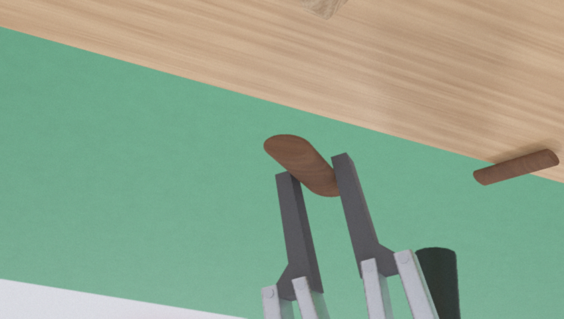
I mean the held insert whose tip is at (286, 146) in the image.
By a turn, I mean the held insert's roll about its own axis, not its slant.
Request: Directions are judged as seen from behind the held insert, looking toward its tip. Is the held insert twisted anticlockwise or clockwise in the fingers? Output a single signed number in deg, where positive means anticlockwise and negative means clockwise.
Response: 26
